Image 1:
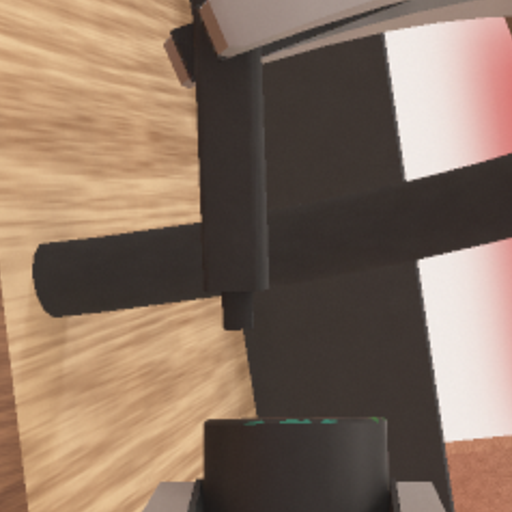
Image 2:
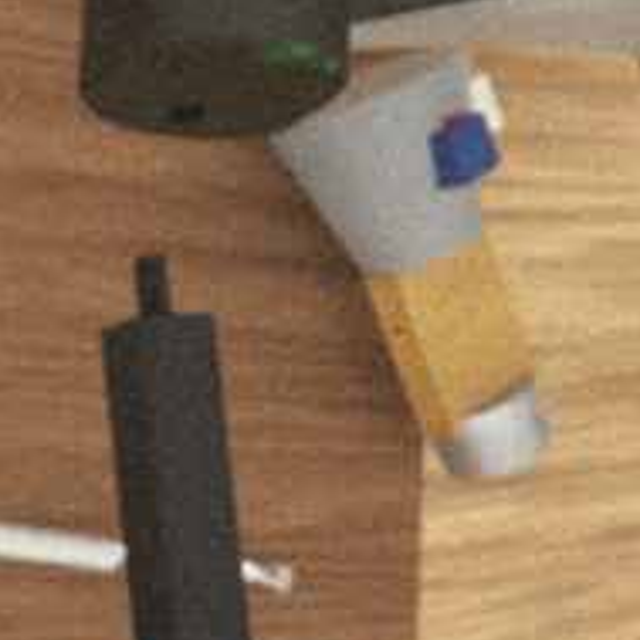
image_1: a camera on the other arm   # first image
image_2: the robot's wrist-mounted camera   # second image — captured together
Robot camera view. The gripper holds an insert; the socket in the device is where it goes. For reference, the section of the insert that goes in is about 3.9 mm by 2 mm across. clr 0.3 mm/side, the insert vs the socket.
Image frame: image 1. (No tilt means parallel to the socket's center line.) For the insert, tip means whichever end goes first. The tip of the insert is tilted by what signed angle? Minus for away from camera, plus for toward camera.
-9.7°
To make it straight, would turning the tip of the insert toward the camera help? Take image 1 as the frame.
Yes
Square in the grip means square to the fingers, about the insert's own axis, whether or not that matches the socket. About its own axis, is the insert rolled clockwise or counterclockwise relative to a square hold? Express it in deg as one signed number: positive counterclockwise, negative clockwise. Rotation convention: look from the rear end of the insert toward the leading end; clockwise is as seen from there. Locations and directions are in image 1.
-31.0
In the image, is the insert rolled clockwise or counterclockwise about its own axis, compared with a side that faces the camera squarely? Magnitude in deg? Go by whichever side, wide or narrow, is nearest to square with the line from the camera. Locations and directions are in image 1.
Can't tell exactly from this view: somewhere between 24.0 degrees clockwise and 8.0 degrees counterclockwise. A closer look or another angle would help.
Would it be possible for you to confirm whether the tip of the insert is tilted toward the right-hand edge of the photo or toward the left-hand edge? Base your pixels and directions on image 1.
It is tilted toward the right-hand edge.
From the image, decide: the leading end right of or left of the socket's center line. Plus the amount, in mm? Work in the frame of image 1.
2 mm left
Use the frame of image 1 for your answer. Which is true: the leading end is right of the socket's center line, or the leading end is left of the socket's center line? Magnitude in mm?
2 mm left
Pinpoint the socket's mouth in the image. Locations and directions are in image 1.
[253, 418]
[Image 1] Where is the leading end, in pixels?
[238, 329]
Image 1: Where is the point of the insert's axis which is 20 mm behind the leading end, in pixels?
[232, 167]
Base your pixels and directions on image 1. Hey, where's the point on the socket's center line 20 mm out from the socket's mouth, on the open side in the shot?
[252, 256]
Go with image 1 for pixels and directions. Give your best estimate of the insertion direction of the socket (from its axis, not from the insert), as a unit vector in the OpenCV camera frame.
[0.01, 1.00, -0.08]
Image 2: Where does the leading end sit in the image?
[148, 258]
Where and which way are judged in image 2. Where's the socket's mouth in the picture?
[184, 114]
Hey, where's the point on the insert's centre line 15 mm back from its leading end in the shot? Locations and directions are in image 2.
[171, 453]
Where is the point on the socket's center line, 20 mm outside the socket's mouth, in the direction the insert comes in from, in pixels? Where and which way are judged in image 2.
[174, 371]
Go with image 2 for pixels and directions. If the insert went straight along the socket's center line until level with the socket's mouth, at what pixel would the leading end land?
[154, 118]
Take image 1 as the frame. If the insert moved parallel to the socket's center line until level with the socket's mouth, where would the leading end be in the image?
[239, 419]
